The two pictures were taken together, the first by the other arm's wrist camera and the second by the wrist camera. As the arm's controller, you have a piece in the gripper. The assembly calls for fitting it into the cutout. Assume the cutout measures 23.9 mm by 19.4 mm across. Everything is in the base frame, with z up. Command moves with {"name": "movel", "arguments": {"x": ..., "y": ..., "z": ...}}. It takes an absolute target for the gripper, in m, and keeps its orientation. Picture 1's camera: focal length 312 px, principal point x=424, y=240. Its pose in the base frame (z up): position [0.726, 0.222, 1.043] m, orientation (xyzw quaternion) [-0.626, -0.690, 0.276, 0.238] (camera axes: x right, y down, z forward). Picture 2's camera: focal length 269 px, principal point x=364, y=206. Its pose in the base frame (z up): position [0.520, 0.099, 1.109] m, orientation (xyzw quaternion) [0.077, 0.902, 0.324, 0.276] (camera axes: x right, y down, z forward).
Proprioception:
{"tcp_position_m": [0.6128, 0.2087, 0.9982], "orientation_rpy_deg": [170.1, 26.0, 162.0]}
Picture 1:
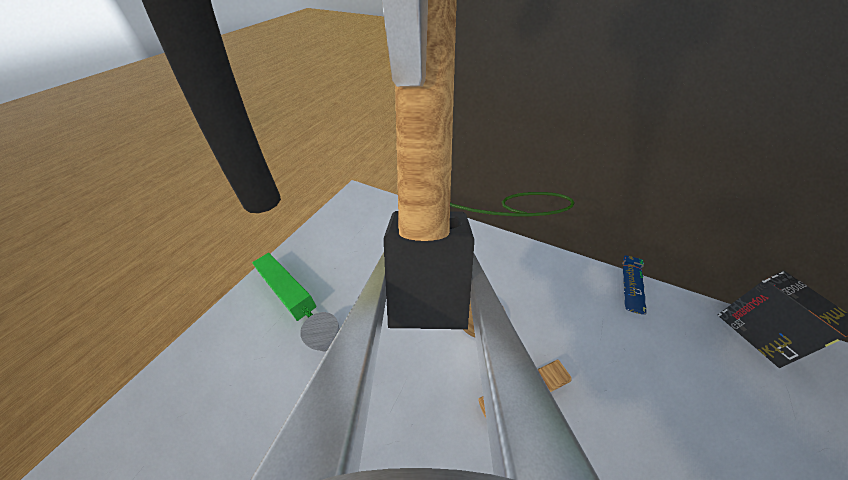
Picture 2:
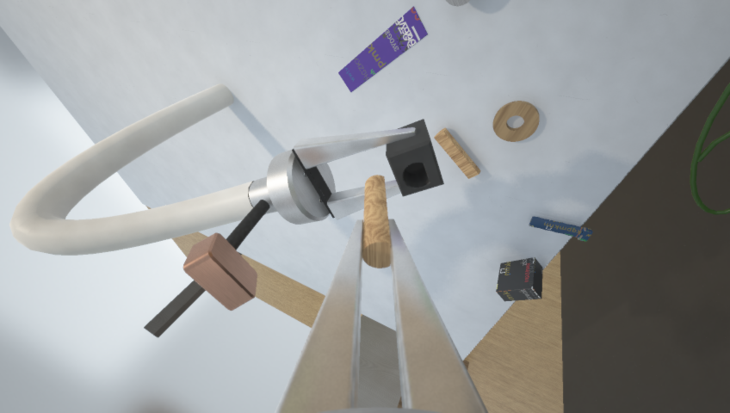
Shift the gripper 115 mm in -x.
{"name": "movel", "arguments": {"x": 0.4978, "y": 0.2087, "z": 0.9982}}
